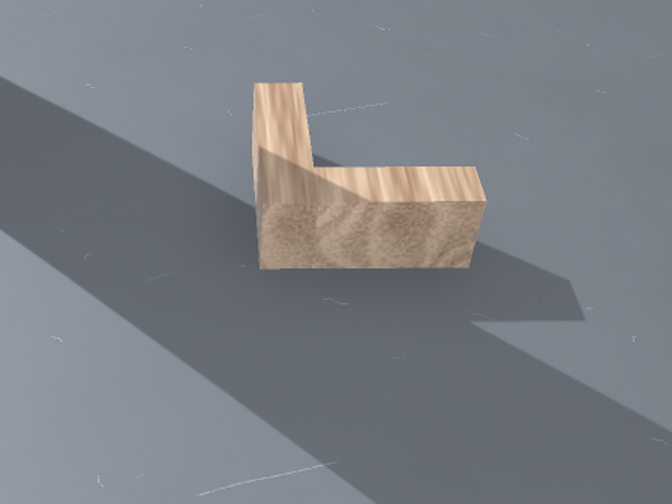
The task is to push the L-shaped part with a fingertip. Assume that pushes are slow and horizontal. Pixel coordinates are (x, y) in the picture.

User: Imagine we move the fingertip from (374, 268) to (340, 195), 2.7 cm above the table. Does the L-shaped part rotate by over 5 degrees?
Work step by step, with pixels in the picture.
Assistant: In the picture, it goes mostly up.
The center of mass is at (328, 191). Projected to the push's height, it's at (330, 170).
The push's line passes through the center of mass.
Pushing up, through the center of mass, slides it with almost no turn.
Answer: No
